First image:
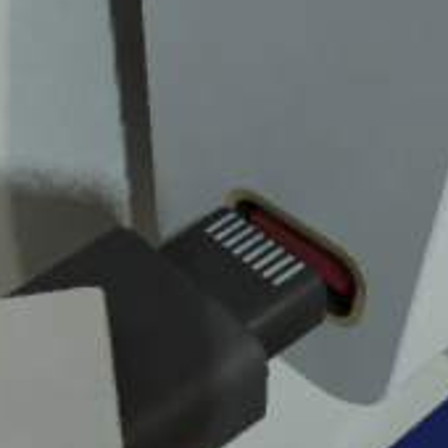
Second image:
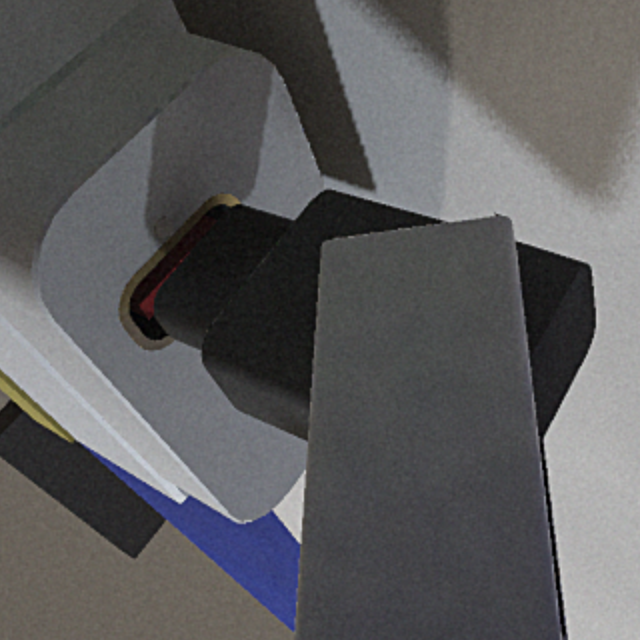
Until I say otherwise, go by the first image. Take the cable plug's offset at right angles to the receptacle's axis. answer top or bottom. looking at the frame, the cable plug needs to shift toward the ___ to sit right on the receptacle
bottom
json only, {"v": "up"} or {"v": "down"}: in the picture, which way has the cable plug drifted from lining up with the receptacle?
{"v": "up"}
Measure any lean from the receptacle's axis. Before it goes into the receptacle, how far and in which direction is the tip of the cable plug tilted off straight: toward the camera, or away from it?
3° toward the camera
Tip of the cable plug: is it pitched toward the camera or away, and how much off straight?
Toward, 3°
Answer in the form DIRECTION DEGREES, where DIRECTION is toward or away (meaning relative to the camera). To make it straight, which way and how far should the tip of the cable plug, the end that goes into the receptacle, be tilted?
away 3
